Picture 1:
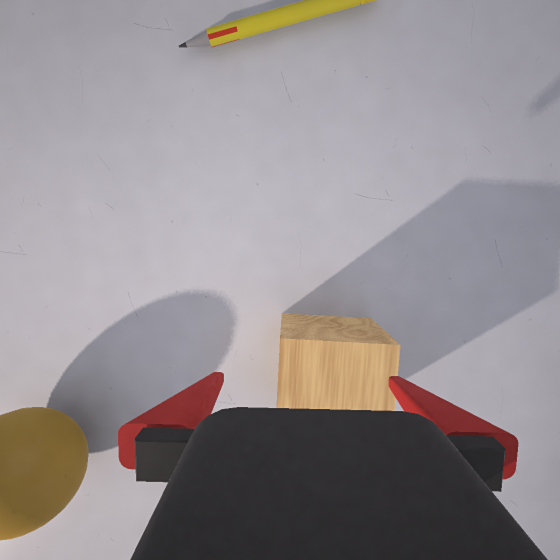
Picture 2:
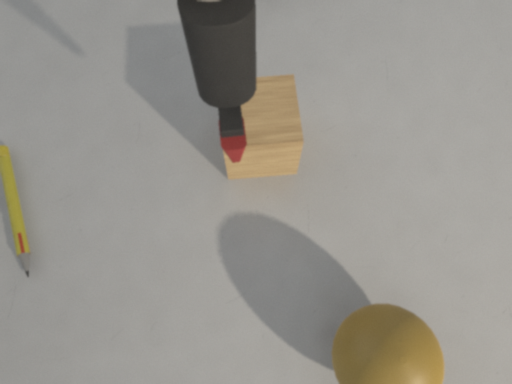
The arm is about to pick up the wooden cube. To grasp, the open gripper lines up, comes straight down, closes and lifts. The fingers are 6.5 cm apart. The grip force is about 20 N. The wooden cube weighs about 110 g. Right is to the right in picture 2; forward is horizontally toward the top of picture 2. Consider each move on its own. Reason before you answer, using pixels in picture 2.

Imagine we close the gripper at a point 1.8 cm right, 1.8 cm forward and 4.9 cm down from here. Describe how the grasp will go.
Open fingertips: (253, 90) and (264, 163)
Their height above the table: 3.6 cm
Way in: clear.
The fingers overlap it by 2.1 cm from their tips.
Width at the pads: 5.6 cm
Once gripped, the pads press on it head-on.
Weight: about 110 g
Center of mass: (259, 129), 0.1 cm horizontally from the middle of where it's gripped
The pads can hold that.
Answer: It's held firmly, and lifts cleanly.

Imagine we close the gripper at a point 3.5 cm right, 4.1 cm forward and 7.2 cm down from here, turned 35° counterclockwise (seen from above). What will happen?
Open fingertips: (252, 91) and (305, 140)
Their height above the table: 1.3 cm
Way in: clear.
The fingers overlap it by 4.3 cm from their tips.
They meet a corner or a slope.
That's too steep for friction to hold.
Answer: It slips out as the fingers close.
